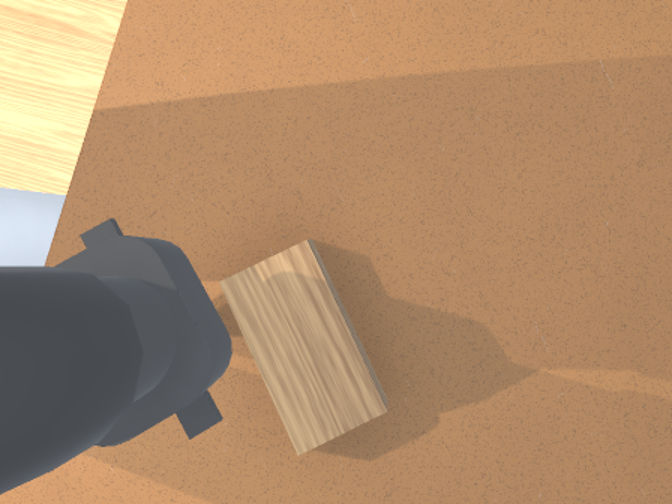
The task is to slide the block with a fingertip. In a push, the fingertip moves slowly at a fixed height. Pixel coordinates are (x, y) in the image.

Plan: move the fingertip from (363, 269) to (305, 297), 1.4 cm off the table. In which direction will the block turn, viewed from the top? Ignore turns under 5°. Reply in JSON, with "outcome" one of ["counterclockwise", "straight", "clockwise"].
{"outcome": "counterclockwise"}
